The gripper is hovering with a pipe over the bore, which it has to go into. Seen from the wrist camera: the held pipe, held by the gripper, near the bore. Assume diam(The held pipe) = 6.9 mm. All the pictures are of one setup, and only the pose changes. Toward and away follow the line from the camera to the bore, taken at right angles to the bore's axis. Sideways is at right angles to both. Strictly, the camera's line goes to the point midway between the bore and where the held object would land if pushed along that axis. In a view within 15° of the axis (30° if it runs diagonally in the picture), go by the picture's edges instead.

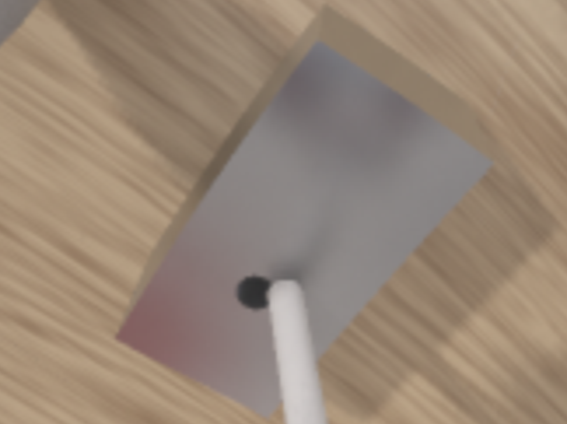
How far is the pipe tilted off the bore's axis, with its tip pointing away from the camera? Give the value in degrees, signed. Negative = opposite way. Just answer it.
-1
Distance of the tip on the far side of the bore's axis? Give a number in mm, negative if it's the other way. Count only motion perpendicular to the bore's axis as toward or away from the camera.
-2
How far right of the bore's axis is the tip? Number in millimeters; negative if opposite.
6

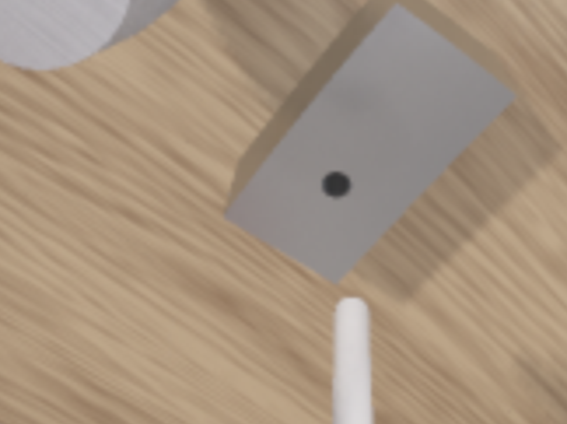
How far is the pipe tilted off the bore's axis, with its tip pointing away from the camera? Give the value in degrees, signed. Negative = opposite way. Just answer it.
4
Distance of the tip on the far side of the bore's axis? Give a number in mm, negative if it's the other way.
-3
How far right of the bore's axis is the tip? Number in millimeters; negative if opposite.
4

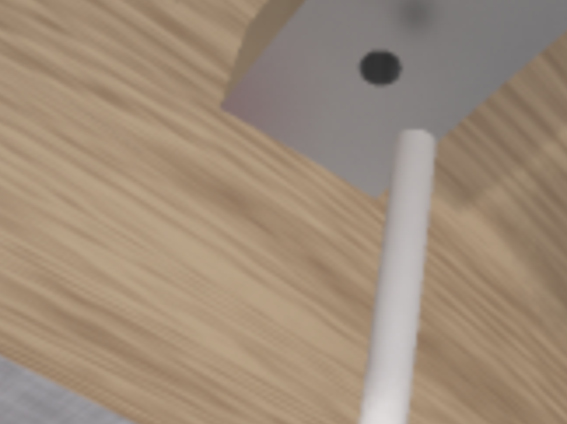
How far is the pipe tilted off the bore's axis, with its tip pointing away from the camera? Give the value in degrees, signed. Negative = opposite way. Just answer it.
-15
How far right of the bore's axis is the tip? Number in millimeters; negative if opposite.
7

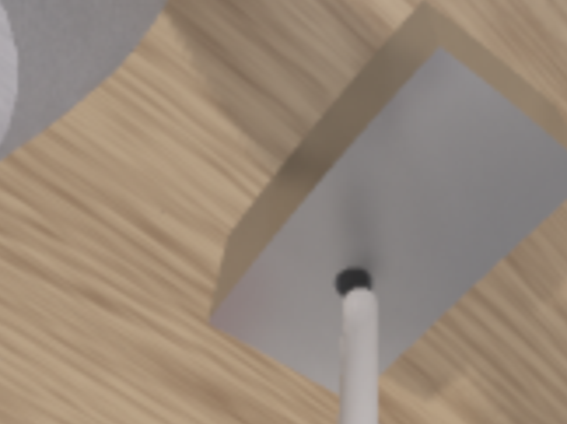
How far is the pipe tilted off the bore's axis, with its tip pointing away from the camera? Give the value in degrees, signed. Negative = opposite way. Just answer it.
2
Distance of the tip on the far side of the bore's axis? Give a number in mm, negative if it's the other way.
1
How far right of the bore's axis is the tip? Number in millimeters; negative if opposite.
1

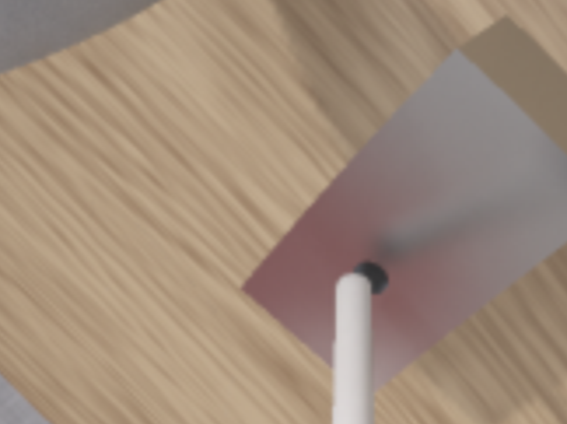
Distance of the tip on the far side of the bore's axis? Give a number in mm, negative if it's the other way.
-2
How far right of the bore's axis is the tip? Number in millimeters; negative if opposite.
-1

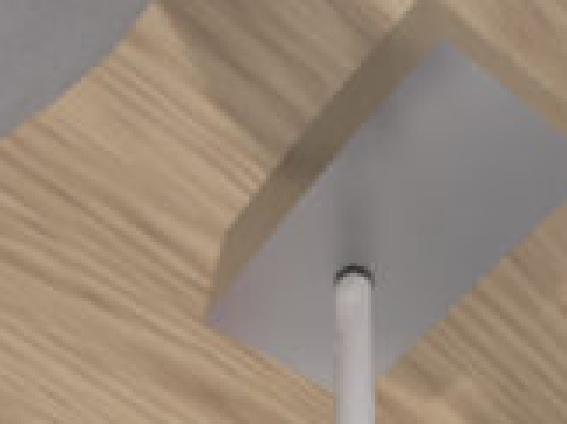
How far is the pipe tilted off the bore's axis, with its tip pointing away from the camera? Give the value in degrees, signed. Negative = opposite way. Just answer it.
0
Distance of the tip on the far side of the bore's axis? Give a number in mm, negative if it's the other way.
0
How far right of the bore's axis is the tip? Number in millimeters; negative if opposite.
0

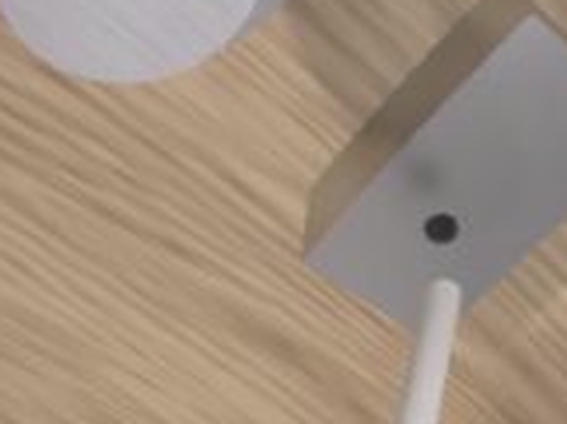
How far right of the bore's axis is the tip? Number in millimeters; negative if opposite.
-2

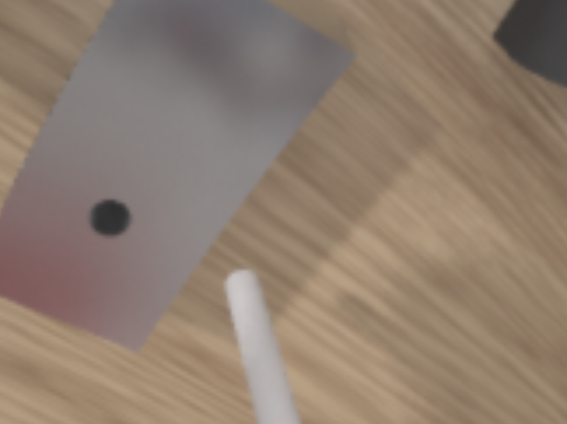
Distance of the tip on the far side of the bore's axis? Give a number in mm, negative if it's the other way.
12
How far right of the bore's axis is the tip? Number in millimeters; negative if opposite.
27
